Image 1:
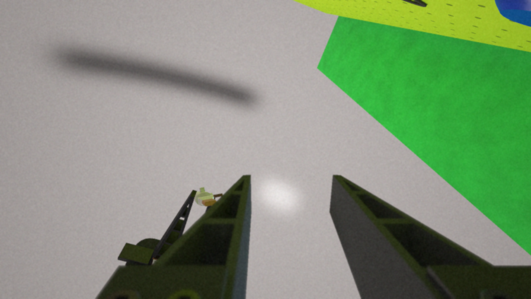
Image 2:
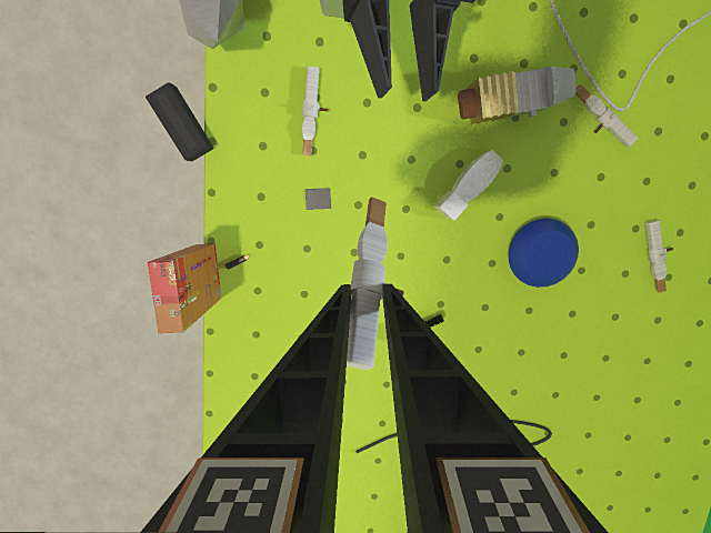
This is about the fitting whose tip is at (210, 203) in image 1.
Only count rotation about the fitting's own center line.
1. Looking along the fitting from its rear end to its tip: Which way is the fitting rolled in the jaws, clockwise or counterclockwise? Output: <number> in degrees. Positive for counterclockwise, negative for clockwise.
-26.2

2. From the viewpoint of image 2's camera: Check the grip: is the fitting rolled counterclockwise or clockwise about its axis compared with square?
clockwise

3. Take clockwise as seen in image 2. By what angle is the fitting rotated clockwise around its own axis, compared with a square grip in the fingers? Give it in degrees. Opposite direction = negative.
26.2

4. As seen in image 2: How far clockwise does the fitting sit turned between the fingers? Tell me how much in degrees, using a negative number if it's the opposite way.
26.2
